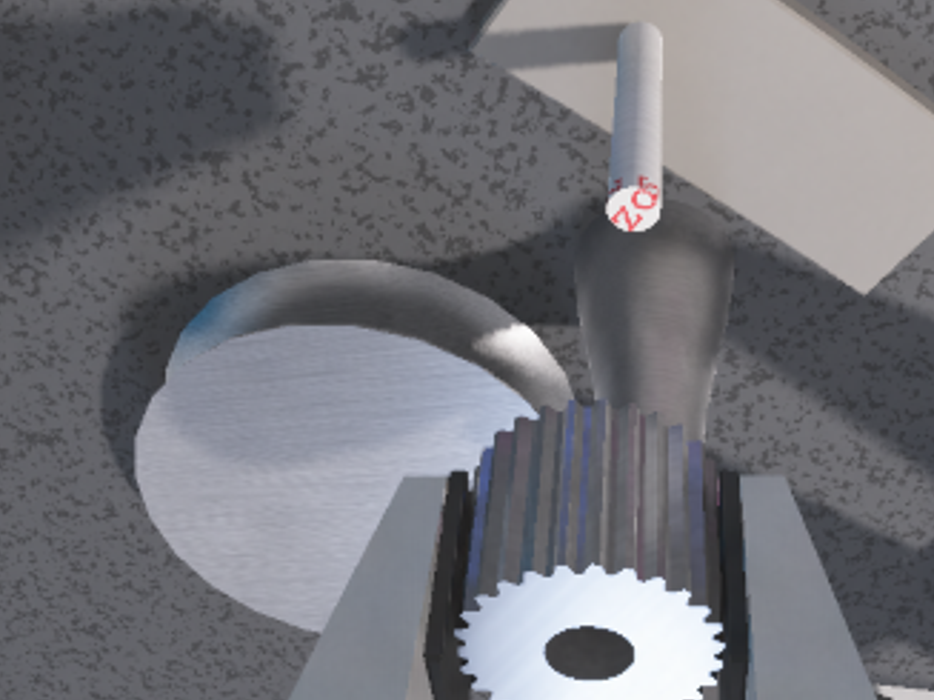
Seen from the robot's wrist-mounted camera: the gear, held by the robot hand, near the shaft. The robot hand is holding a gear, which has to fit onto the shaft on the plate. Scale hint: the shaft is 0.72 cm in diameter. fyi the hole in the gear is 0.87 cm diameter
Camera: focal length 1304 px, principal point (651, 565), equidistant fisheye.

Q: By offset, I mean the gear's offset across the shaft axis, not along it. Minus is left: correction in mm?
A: 3 mm
